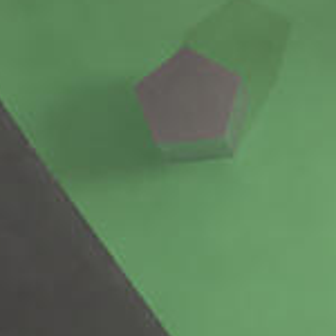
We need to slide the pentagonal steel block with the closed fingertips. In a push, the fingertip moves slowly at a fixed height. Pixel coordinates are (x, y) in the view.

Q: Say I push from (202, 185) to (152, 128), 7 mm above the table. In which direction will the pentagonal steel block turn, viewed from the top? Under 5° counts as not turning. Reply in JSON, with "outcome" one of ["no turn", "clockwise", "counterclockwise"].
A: {"outcome": "clockwise"}
